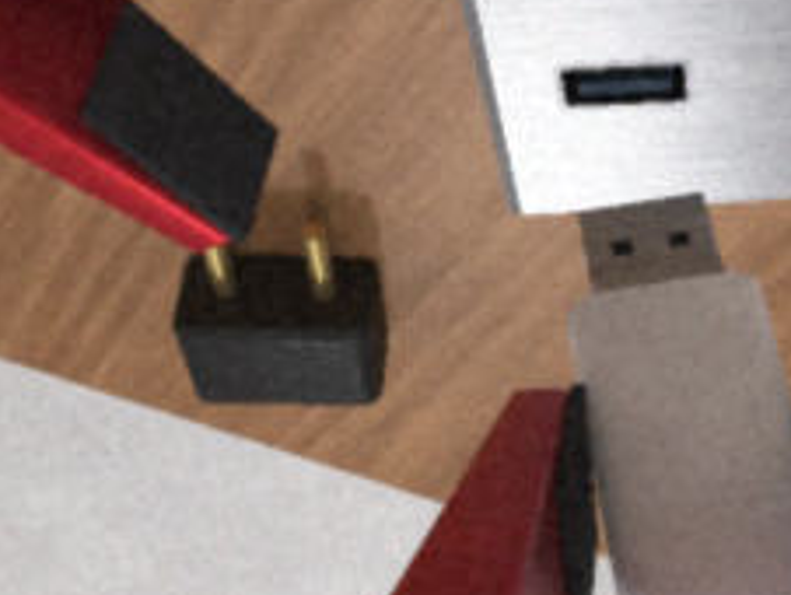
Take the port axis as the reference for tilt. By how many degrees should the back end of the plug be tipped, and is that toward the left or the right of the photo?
9°, toward the left.
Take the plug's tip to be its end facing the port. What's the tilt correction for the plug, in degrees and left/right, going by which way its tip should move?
9° right
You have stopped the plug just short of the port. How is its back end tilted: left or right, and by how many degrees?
Right, 9°
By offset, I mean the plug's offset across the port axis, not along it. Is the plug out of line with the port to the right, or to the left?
right
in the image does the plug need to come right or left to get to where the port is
left
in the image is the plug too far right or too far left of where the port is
too far right
